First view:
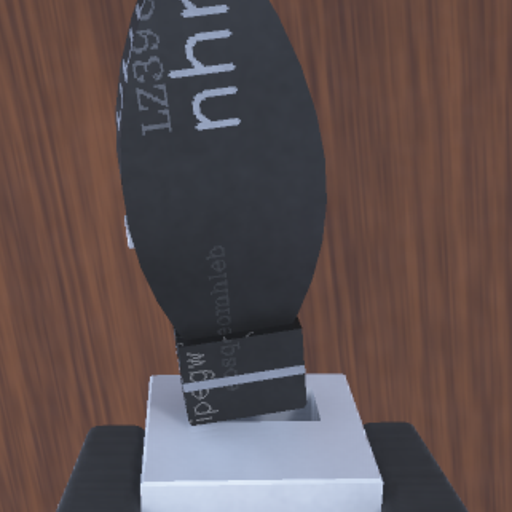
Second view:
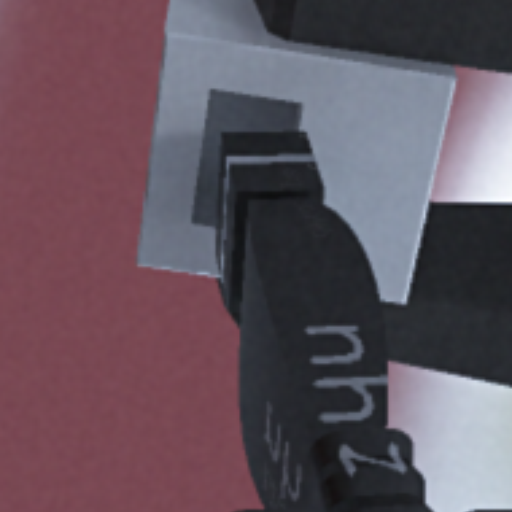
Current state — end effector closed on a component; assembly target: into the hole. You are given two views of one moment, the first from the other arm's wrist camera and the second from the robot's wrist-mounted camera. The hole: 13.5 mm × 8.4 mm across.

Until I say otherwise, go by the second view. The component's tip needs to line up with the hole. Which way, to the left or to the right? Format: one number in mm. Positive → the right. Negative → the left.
-1.2
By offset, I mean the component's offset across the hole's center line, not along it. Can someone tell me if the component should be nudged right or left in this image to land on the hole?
It should be nudged left.
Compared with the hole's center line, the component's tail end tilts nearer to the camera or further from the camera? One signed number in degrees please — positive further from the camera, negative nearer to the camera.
7
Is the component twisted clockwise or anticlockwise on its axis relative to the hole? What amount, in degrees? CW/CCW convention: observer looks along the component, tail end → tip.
6 deg anticlockwise
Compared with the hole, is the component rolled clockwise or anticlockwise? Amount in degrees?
6 deg anticlockwise
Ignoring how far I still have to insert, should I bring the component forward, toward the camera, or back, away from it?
I should bring it forward.
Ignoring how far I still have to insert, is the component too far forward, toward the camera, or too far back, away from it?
It's too far back.
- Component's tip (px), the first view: (243, 397)
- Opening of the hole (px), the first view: (256, 404)
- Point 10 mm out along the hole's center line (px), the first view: (257, 319)
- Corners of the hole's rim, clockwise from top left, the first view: (195, 389), (312, 388), (321, 420), (195, 422)
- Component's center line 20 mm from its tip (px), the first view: (225, 231)
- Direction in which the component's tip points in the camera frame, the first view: [0.08, 0.82, 0.57]
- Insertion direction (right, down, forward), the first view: [-0.02, 0.91, 0.41]
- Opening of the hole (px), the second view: (246, 164)
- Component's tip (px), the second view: (258, 189)
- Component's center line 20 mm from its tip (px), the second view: (294, 322)
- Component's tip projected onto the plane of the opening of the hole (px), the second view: (258, 182)
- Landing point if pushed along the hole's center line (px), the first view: (242, 410)
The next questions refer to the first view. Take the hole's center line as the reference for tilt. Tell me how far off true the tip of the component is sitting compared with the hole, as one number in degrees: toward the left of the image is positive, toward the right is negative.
-5°
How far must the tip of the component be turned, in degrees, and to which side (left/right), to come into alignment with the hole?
5 degrees, left
